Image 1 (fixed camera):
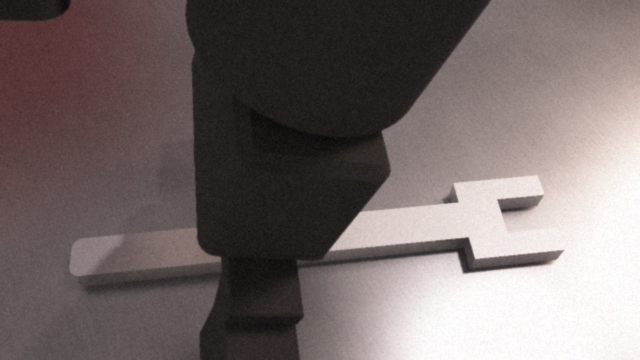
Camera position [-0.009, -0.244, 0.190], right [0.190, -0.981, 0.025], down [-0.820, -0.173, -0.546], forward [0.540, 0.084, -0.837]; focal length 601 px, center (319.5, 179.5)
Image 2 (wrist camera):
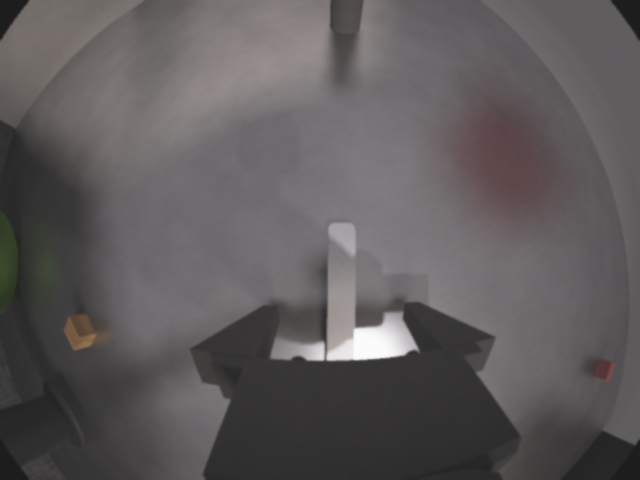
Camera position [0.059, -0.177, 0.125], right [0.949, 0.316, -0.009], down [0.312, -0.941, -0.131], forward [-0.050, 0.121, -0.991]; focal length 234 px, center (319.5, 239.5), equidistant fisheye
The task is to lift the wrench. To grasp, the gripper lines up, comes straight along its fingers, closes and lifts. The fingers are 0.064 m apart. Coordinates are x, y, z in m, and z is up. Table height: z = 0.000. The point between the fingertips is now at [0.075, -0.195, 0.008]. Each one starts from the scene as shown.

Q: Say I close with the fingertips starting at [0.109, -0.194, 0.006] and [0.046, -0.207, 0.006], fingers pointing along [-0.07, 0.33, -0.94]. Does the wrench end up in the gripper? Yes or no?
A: Yes

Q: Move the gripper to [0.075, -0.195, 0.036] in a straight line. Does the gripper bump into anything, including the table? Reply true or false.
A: false

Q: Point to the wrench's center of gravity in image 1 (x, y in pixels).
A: [340, 236]

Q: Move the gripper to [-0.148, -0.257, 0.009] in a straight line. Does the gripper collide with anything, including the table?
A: Yes
